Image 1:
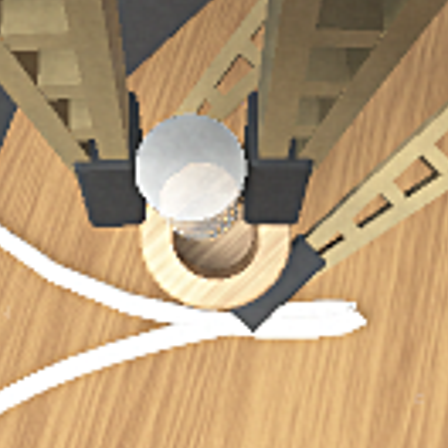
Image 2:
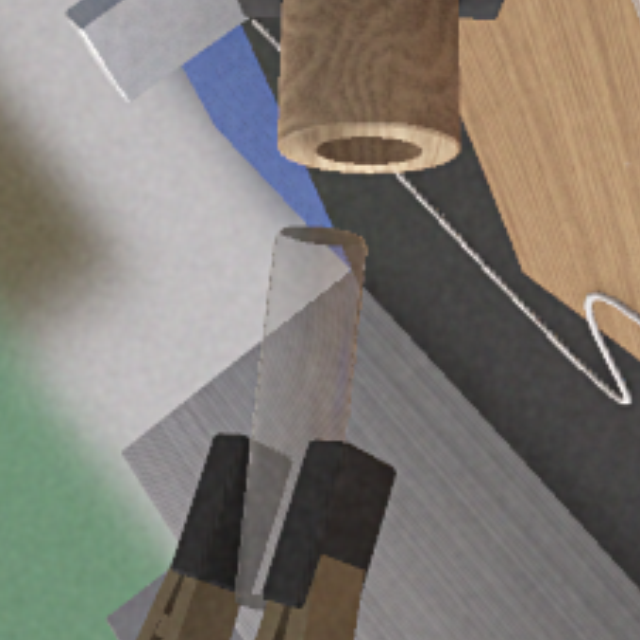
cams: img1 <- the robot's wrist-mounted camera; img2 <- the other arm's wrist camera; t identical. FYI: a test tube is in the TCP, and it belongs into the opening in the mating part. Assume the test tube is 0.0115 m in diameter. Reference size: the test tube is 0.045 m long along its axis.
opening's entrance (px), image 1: [216, 236]
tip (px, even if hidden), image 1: [200, 202]
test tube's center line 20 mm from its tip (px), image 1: [196, 189]
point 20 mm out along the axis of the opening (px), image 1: [218, 244]
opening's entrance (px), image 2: [368, 151]
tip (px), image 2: [321, 236]
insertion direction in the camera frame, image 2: [0.01, -1.00, 0.04]
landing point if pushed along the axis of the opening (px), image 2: [323, 146]
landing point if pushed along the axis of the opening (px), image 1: [200, 200]

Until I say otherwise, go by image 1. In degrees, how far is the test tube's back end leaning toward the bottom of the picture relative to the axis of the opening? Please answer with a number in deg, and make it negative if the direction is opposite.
-6

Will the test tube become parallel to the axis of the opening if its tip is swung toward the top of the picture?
yes

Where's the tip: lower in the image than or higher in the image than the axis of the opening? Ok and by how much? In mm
5.7 mm higher

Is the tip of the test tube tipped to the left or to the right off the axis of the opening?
right

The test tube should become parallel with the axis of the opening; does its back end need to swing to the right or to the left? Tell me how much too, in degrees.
2° right

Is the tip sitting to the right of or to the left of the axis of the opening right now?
left
